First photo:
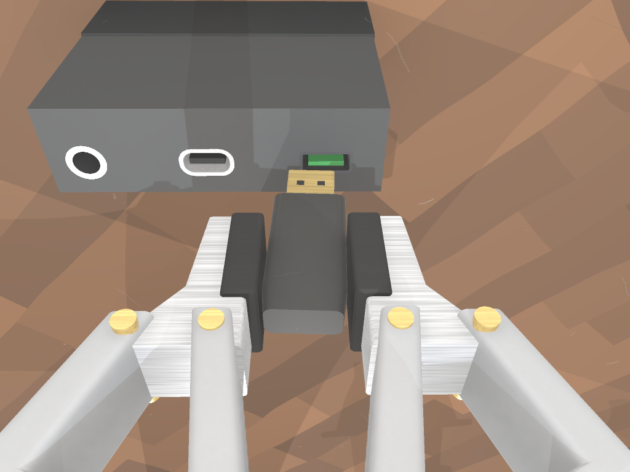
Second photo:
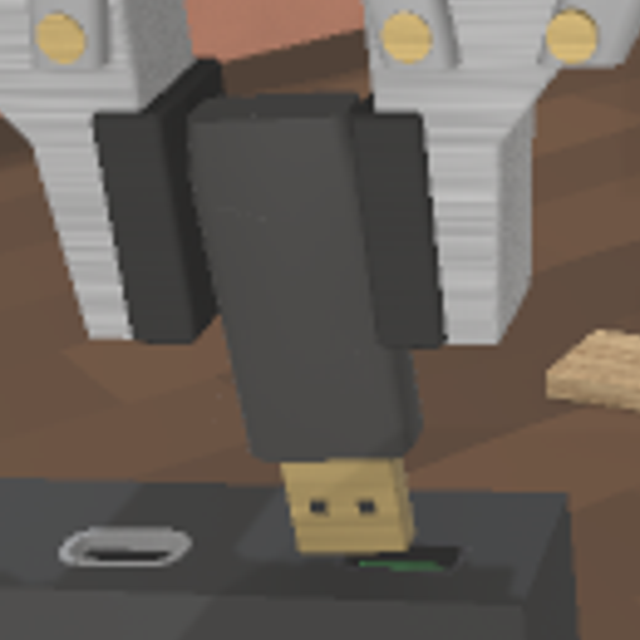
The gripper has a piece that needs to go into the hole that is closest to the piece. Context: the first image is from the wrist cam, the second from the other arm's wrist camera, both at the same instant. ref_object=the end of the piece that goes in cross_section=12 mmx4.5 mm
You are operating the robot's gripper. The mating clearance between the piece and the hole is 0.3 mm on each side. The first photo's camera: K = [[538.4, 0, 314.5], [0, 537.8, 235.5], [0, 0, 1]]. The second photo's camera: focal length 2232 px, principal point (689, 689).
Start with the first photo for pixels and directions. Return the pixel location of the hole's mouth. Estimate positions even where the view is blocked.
(326, 162)
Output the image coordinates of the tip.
(311, 176)
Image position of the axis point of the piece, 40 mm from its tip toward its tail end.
(305, 290)
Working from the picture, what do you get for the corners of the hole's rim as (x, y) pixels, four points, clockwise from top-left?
(302, 154), (350, 154), (349, 170), (302, 170)
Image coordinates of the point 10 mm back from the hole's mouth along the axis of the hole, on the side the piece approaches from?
(327, 185)
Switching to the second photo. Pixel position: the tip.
(357, 543)
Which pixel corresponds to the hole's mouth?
(401, 556)
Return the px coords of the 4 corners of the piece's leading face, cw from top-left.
(310, 534), (416, 532), (406, 553), (298, 554)
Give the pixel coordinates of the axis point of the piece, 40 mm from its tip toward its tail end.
(289, 189)
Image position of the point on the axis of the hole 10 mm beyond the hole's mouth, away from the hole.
(391, 474)
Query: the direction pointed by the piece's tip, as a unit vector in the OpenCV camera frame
[0.09, 0.84, 0.54]
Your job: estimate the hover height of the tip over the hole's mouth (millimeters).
2.8 mm
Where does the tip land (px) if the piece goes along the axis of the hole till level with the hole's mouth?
(360, 566)
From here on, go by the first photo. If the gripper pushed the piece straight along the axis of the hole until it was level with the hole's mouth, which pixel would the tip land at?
(311, 170)
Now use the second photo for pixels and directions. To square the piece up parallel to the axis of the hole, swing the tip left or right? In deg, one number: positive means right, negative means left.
-2.8
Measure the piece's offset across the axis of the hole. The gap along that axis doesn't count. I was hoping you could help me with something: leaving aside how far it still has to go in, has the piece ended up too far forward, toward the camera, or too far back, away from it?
forward
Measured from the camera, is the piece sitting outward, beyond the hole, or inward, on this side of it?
Inward
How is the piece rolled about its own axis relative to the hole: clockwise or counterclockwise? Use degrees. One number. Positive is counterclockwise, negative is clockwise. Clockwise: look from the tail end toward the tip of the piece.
0.0
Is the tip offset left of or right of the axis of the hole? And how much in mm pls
left, 4.5 mm
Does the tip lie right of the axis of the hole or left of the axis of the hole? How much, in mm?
left, 4.5 mm
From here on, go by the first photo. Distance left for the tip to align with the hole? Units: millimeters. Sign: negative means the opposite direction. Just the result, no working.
-4.0
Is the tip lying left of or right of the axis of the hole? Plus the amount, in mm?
left, 4.0 mm
